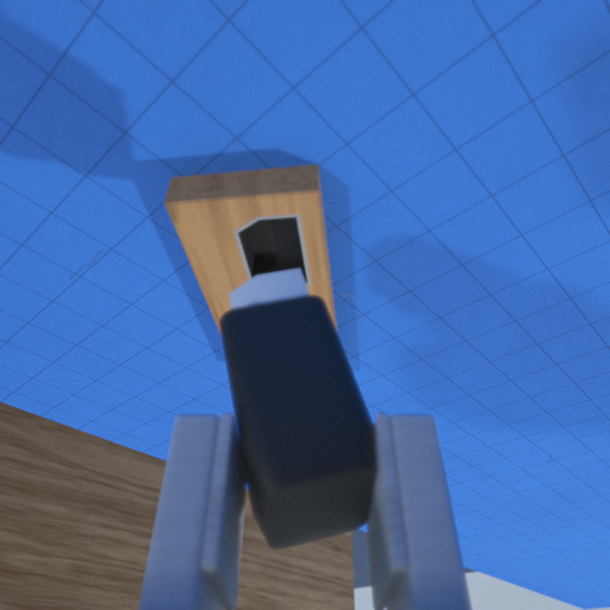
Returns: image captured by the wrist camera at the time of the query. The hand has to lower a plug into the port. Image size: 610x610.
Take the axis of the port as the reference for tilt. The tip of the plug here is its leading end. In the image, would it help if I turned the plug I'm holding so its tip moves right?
Yes

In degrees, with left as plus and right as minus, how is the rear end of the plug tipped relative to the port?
-13.9°

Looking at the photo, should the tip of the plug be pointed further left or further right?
It should be pointed further right.

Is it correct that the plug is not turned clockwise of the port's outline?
No

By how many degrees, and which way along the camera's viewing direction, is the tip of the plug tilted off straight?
8.7° away from the camera

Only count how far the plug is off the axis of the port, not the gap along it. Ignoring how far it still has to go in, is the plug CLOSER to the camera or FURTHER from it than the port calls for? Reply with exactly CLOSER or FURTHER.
CLOSER
